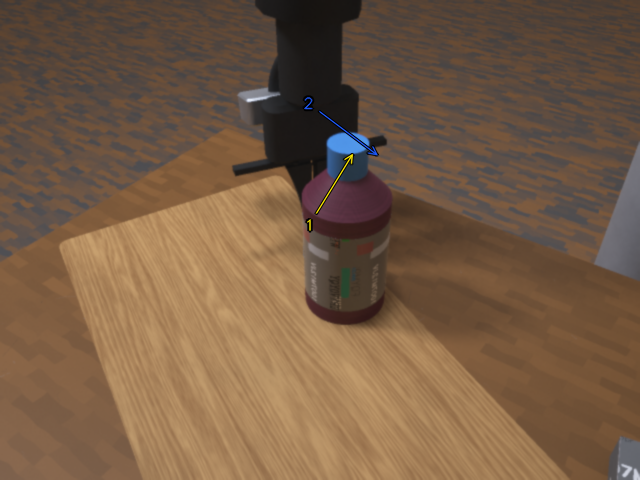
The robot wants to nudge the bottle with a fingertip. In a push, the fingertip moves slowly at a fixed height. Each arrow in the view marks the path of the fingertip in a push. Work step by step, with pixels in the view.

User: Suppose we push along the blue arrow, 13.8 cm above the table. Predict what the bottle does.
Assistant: Center of mass: (345, 240)
Path: (319, 111) to (376, 154)
The push is 13.8 cm up, and the edge of the base is 3.2 cm past the center of mass.
Tipping takes table friction over about 0.2, and most tables have more.
Answer: It starts to tip over.
